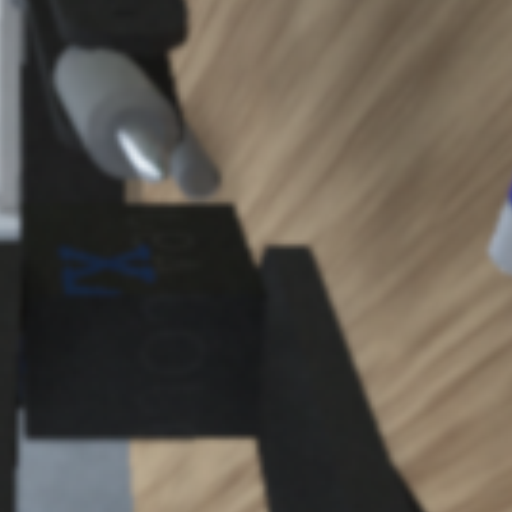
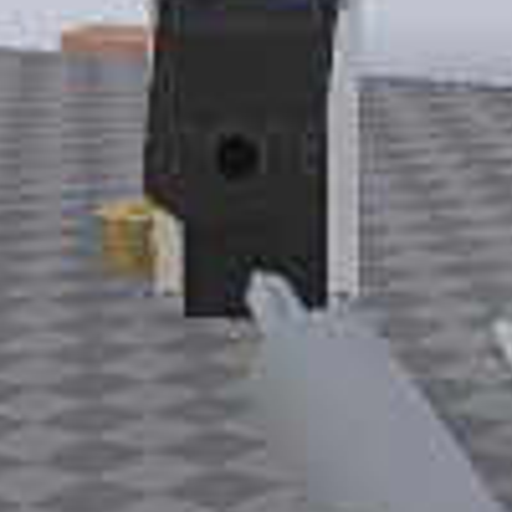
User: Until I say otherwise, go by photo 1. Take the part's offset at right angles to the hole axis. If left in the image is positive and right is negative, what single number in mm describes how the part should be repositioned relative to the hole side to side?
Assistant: +3 mm
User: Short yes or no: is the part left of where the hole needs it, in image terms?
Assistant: No
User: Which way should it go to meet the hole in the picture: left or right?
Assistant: Left
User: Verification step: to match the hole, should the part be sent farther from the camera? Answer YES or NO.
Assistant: NO
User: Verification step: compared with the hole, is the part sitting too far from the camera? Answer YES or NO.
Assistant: YES
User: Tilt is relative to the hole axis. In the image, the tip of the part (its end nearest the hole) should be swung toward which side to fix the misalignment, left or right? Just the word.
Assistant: left
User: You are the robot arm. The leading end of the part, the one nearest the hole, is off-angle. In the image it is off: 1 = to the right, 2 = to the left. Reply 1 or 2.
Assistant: 1
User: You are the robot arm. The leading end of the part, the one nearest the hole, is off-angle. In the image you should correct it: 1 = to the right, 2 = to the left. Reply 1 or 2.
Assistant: 2
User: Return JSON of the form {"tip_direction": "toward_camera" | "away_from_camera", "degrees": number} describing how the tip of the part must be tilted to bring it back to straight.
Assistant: {"tip_direction": "away_from_camera", "degrees": 12}
